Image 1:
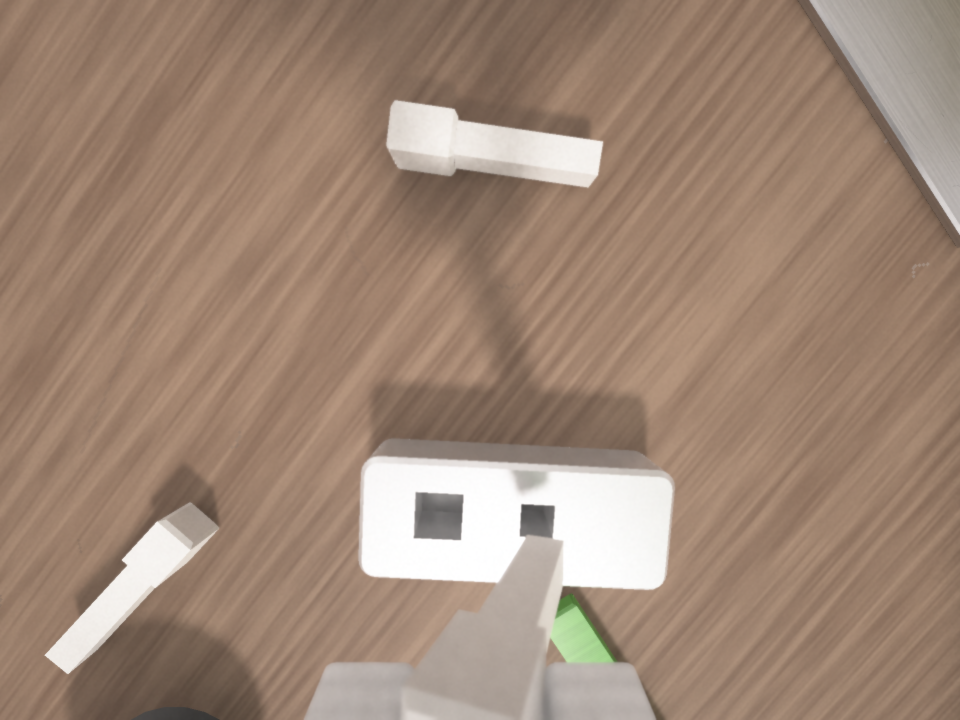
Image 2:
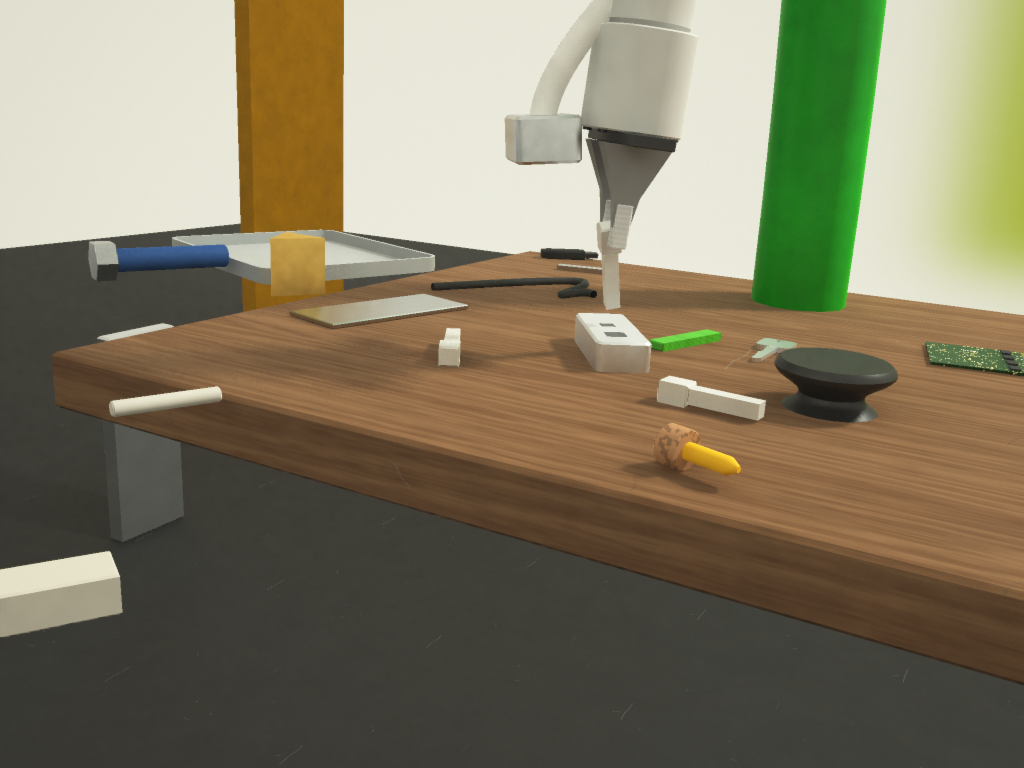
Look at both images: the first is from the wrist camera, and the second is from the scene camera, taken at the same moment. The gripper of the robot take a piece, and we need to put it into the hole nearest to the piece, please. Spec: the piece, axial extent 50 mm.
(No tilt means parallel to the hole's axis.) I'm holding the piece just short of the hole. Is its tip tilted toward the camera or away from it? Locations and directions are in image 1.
Away from the camera.
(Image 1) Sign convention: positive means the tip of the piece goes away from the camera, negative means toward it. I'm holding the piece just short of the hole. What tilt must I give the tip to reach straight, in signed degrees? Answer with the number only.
-16.6
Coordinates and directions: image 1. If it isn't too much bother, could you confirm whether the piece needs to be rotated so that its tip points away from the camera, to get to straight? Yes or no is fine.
No
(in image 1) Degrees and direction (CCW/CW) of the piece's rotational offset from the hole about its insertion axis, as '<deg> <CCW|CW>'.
3.0 CCW
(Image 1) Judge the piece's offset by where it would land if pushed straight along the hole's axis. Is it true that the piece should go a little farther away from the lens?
No
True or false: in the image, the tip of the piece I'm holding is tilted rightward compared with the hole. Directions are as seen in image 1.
True
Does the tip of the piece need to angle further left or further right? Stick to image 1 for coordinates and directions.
Further left
